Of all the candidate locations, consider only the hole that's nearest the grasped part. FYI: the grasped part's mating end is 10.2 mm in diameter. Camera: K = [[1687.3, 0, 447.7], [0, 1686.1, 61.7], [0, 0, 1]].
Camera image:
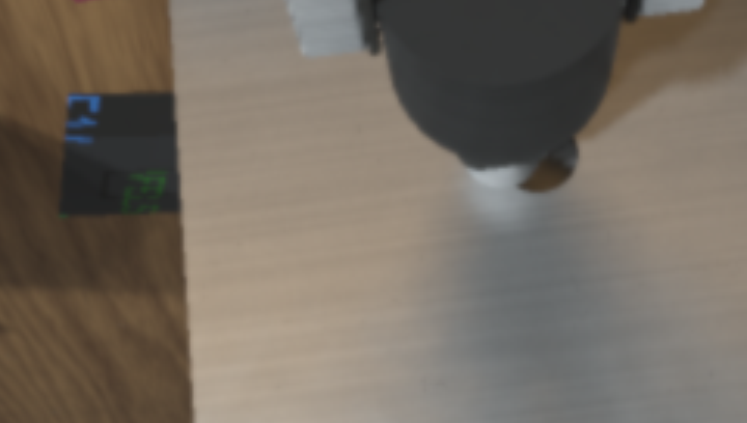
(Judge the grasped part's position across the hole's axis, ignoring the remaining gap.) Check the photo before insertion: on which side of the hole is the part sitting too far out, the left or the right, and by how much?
The left, 5 mm

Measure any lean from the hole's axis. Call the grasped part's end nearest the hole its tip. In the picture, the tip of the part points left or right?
left

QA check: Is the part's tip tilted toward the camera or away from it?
The tip is tilted 5° away from the camera.

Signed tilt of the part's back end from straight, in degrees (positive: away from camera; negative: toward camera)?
-5°

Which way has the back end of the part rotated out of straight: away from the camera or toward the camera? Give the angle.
Toward the camera, 5°

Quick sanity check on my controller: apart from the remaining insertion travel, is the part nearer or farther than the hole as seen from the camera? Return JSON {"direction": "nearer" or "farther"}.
{"direction": "farther"}

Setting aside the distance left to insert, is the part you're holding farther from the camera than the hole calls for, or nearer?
Farther
